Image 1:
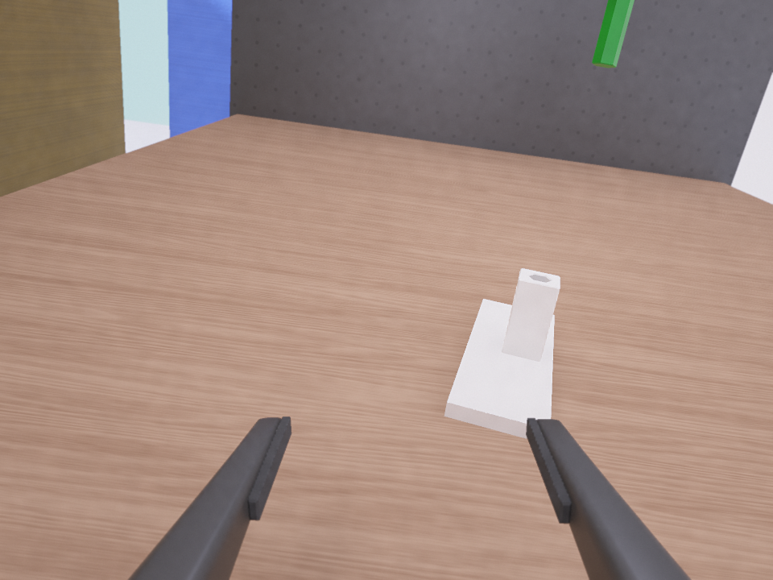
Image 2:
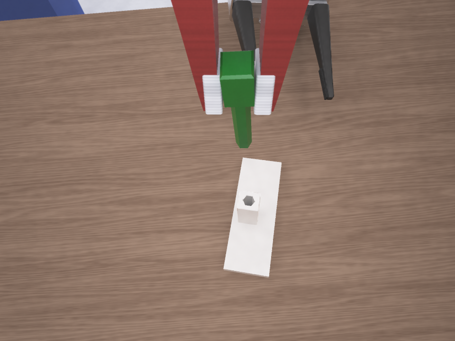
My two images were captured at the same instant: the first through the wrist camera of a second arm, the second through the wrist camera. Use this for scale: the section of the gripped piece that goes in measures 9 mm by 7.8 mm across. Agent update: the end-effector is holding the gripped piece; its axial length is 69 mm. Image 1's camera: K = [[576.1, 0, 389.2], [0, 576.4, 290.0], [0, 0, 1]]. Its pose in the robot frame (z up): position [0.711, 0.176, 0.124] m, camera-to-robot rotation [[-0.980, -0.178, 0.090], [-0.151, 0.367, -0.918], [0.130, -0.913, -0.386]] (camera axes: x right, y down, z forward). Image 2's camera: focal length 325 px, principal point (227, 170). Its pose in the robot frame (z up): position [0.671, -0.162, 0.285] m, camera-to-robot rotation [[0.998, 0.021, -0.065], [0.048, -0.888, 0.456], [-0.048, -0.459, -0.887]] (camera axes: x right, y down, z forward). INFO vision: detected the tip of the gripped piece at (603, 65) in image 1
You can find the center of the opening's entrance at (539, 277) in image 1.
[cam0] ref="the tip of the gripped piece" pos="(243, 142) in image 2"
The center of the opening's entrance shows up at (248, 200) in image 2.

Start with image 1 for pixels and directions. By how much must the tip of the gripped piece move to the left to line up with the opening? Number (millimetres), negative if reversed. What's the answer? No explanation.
4
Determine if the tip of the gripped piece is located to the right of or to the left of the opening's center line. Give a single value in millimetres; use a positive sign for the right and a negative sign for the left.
4
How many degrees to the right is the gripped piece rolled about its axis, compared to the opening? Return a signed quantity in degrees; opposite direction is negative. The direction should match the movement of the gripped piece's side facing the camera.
9
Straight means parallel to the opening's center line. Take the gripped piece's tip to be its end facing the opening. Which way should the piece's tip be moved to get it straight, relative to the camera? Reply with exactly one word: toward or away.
away
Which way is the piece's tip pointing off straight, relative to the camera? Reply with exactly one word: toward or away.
toward
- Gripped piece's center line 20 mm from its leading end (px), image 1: (619, 7)
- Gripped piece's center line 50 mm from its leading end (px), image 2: (239, 92)
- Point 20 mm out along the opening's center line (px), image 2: (249, 190)
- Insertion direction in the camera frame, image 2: [0.05, 0.46, 0.89]
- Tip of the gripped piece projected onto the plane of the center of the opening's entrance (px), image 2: (244, 199)
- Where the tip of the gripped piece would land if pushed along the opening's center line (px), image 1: (548, 279)
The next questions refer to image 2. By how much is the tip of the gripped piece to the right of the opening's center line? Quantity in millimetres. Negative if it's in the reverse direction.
-4
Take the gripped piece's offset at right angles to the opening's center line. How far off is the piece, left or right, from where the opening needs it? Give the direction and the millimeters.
4 mm left
